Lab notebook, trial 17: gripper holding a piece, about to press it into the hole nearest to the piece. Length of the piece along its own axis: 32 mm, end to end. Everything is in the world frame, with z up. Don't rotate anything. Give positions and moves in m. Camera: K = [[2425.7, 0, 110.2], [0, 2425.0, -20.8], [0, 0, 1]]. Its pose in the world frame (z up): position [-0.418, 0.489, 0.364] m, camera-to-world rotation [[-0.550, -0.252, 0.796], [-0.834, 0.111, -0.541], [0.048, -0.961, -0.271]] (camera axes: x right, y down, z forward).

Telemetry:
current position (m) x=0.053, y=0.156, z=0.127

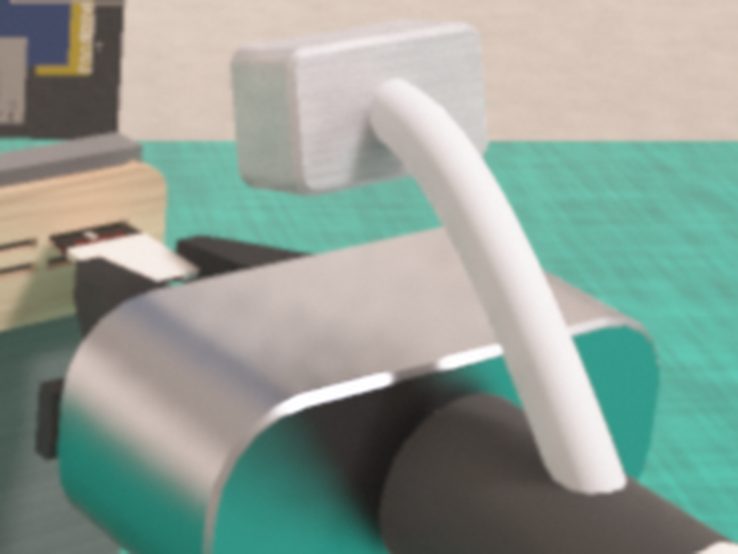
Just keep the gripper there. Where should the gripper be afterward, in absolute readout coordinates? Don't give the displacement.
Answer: x=0.053, y=0.156, z=0.127
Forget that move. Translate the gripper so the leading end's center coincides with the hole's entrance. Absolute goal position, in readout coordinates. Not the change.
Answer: x=0.054, y=0.156, z=0.127
